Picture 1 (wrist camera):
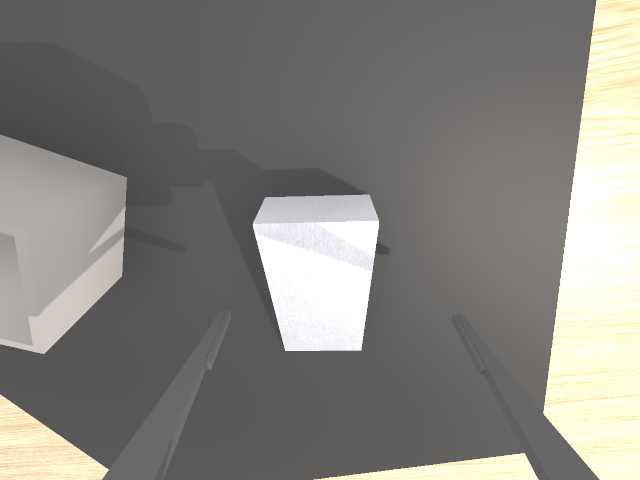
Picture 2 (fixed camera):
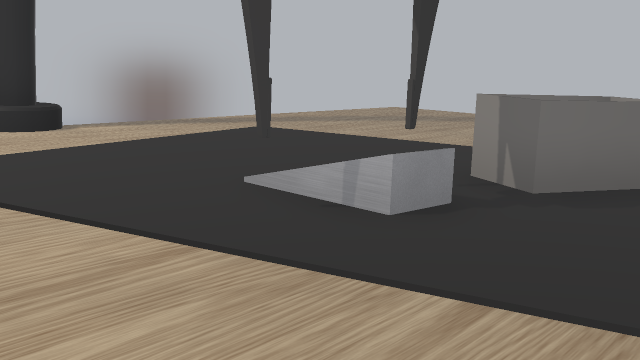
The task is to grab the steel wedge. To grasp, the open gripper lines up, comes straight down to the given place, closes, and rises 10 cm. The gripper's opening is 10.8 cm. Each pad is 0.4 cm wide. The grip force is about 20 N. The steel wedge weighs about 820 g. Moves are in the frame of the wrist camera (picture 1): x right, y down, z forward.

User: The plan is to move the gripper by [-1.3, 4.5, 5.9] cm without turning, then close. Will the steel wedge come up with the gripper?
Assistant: No

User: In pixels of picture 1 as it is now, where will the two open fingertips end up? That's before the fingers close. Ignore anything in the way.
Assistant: [239, 356] and [394, 359]

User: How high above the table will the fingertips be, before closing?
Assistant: 0.7 cm

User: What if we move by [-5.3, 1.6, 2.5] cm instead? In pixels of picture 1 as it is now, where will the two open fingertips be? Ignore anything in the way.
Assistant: [153, 329] and [339, 332]

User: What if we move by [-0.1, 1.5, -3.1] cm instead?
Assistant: [203, 371] and [484, 376]

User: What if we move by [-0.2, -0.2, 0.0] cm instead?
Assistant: [226, 309] and [446, 313]
